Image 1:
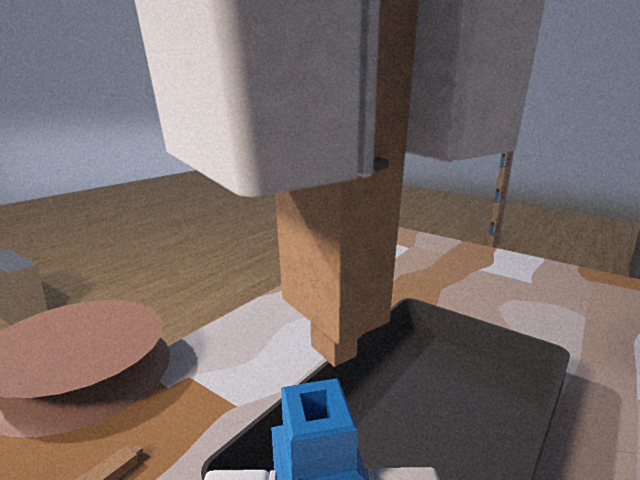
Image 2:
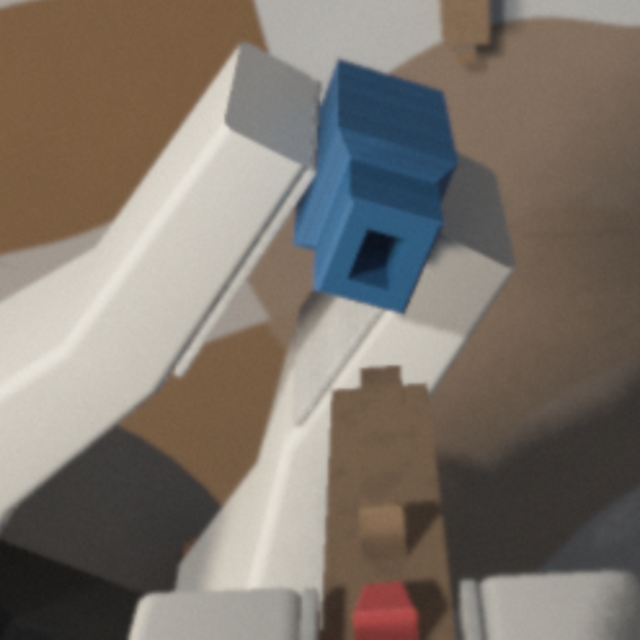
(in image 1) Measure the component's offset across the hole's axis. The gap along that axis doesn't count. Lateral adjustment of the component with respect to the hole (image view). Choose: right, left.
Left
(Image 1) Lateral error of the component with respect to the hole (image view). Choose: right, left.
Right
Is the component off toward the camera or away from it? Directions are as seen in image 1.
toward
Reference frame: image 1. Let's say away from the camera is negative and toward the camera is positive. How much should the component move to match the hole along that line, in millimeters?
-3.4 mm
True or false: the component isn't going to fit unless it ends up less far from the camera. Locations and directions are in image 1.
False
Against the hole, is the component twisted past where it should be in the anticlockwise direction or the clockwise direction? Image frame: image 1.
anticlockwise
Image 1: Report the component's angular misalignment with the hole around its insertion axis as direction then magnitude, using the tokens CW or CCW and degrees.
CCW 23
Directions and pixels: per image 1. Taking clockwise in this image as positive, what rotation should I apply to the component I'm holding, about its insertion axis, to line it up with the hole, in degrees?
+23°
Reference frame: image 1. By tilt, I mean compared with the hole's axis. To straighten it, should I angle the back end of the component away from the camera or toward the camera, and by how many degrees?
Away from the camera, 2 degrees
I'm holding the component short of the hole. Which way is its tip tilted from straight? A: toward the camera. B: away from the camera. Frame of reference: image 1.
B
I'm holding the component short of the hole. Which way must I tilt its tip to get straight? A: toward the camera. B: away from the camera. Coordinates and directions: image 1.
A
